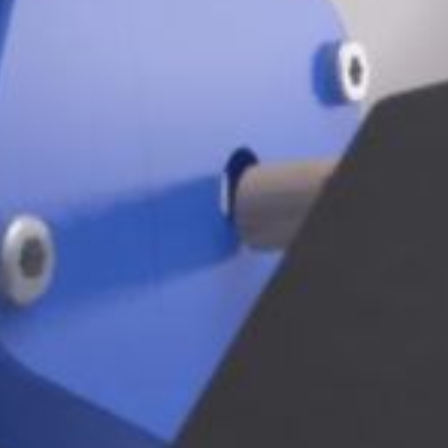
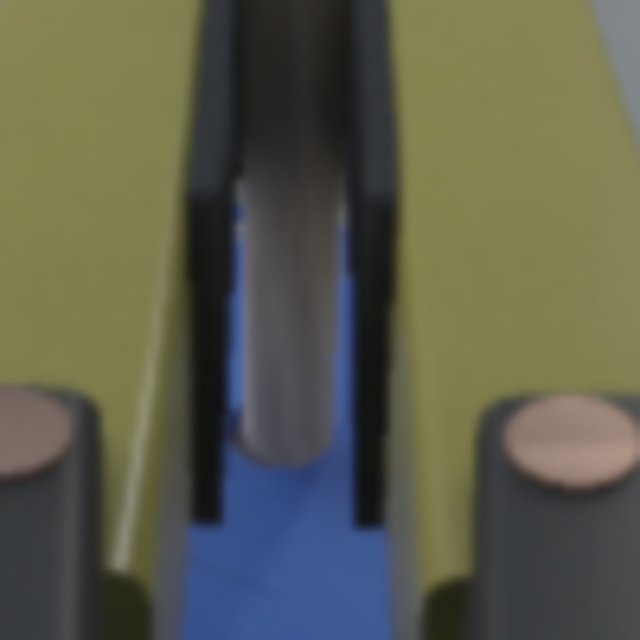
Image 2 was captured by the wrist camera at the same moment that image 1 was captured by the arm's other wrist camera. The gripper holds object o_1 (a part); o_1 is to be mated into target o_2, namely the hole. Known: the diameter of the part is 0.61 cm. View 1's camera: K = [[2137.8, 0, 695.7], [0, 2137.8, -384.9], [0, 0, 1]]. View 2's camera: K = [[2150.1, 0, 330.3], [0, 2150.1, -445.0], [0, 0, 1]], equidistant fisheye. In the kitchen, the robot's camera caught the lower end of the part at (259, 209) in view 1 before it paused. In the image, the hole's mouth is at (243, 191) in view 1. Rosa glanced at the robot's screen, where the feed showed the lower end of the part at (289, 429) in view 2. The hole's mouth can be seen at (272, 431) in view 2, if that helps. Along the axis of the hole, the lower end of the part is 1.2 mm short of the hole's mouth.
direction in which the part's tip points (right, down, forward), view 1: [-0.93, 0.18, 0.33]
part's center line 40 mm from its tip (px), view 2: (295, 34)
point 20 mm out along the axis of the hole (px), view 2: (292, 245)
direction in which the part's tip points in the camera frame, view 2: [-0.02, 0.83, 0.56]
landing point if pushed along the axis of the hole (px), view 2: (288, 440)
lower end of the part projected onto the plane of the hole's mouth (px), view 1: (243, 210)
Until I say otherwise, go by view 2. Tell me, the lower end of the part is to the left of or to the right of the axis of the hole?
right
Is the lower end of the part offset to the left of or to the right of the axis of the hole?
right
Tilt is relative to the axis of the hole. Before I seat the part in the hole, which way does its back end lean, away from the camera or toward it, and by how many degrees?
Toward the camera, by 4 degrees.
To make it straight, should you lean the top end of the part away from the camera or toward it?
away
